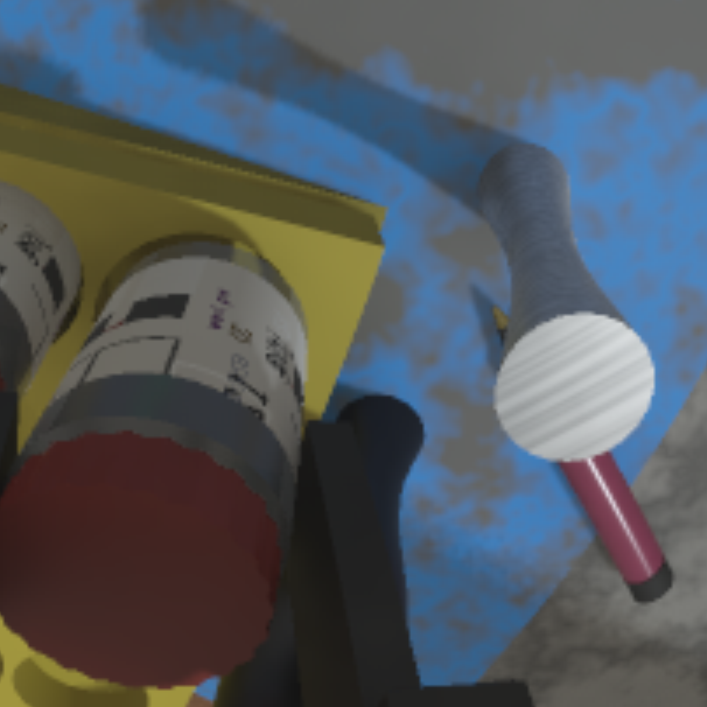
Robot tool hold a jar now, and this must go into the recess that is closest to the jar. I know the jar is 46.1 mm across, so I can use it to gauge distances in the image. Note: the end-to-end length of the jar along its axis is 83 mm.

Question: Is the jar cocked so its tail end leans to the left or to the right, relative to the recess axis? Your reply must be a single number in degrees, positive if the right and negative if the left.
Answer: -4
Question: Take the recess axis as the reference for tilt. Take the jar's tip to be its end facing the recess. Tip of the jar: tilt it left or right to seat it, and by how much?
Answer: Left by 4°
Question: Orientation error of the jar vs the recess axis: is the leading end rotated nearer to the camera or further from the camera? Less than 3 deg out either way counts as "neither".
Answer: neither
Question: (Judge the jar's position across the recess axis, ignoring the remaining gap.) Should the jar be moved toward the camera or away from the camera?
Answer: away from the camera
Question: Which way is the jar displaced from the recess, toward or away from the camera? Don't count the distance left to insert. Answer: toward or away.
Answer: toward
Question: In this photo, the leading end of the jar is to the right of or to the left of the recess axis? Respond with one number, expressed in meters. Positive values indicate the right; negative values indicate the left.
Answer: 0.0028
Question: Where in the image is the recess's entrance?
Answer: [195, 329]
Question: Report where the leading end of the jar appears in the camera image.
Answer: [207, 332]
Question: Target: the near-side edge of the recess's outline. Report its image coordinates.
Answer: [210, 234]
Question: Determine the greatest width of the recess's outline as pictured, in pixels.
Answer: 206 px
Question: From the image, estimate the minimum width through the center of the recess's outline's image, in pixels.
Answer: 180 px
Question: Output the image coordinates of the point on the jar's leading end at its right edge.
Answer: [297, 349]
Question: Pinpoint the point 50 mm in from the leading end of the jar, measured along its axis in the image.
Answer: [164, 465]
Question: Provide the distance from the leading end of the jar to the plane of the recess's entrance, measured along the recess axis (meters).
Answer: 0.0121 m
